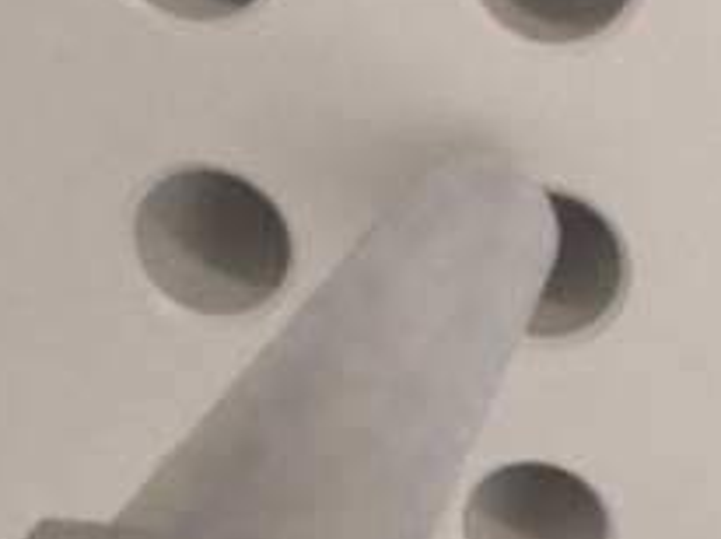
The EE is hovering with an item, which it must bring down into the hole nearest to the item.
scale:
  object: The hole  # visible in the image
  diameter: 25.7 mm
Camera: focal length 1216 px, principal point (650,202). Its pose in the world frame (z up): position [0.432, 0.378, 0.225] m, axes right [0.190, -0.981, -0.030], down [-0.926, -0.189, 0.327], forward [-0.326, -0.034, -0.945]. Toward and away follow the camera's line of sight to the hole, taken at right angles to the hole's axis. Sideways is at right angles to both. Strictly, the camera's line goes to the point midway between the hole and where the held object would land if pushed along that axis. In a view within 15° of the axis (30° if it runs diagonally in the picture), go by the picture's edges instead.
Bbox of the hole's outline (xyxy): [462, 194, 620, 342]
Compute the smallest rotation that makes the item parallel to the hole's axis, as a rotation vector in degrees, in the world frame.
[3, 1, 0]
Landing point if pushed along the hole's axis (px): (488,207)
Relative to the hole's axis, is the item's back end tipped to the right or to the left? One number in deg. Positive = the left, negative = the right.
3.0
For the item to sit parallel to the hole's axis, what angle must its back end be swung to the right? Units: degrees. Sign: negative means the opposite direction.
3.0
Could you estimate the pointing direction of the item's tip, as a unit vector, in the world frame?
[0.01, -0.06, -1.00]
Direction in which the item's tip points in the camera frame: [0.09, -0.33, 0.94]
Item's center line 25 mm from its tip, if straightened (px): (448,293)
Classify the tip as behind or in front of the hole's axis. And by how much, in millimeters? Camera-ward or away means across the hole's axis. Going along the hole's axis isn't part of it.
6.9 mm in front
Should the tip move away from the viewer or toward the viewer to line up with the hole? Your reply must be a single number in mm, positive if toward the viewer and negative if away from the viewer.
-6.9
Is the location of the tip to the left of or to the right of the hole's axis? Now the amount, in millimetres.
11.3 mm left
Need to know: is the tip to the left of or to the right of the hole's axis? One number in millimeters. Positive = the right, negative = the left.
-11.3
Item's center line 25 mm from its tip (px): (437,293)
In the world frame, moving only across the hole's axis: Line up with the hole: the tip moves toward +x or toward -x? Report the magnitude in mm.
8.8 mm -x
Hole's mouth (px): (541,269)
